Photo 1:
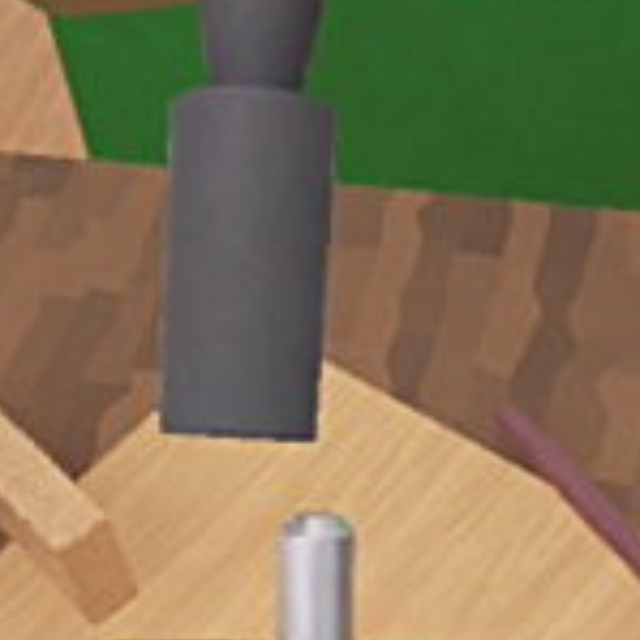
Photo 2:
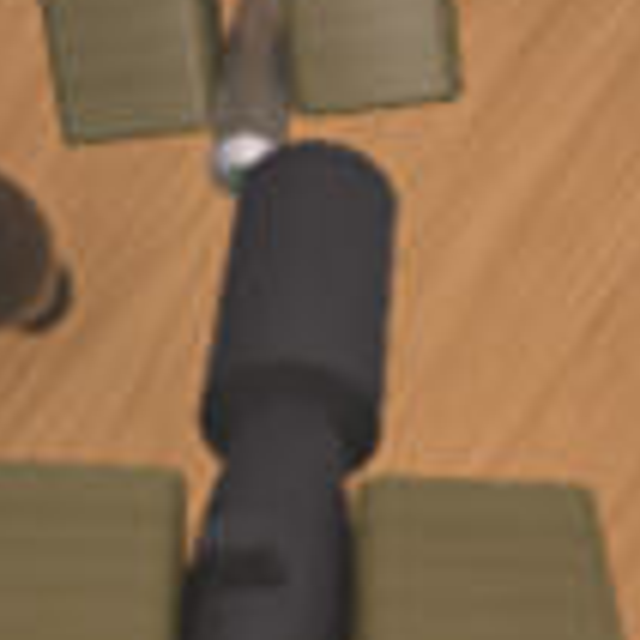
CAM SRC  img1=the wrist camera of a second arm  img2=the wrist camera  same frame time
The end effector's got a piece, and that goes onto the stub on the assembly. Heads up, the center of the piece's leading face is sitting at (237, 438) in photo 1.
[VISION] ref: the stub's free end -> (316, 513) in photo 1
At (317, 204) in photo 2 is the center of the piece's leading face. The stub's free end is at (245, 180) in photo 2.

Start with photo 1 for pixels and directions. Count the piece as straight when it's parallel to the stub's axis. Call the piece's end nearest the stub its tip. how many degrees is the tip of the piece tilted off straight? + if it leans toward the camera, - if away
+4.0°
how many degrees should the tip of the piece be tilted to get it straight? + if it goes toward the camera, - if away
-4.0°
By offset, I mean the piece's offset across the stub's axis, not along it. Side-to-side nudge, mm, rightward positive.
6 mm
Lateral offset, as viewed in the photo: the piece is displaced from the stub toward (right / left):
Left
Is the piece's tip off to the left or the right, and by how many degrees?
The left, 3.2°
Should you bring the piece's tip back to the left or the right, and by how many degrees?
The right, 3.2°
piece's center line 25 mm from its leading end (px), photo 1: (256, 73)
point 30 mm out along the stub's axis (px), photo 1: (321, 79)
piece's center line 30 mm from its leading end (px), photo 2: (278, 519)
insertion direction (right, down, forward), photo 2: [0.05, -0.70, 0.71]
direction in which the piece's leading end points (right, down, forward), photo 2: [0.10, -0.75, 0.65]
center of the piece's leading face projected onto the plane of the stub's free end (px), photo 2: (320, 161)
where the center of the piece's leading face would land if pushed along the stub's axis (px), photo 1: (238, 514)
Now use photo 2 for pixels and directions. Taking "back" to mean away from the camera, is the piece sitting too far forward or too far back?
too far forward
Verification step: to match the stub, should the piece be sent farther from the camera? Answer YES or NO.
YES
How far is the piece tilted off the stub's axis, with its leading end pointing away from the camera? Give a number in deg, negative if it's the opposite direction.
-4.7
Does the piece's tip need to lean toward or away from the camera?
It needs to lean away from the camera.
